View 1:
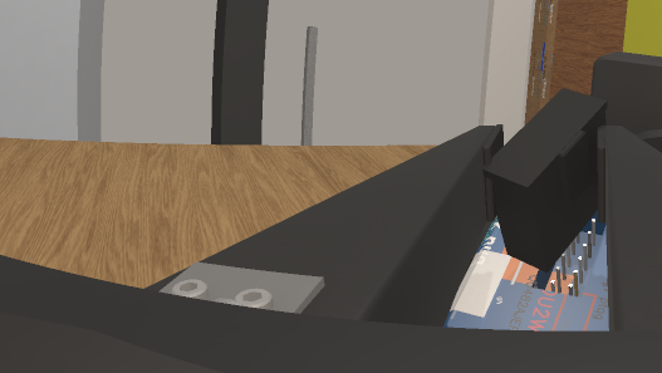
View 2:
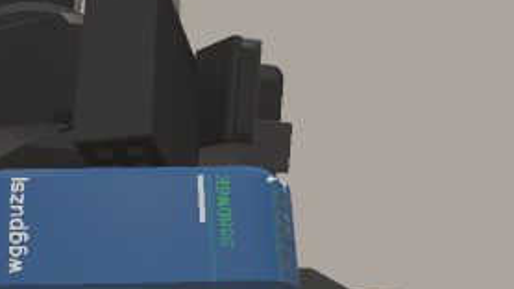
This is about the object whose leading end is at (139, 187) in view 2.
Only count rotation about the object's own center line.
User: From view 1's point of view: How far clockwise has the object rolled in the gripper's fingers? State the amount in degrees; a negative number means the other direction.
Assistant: 31
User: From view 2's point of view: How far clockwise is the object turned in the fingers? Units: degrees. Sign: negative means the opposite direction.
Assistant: -31
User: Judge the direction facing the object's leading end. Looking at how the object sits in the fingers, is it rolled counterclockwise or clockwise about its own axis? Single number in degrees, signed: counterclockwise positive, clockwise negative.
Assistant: 31
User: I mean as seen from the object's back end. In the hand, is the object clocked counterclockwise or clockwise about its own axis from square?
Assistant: clockwise
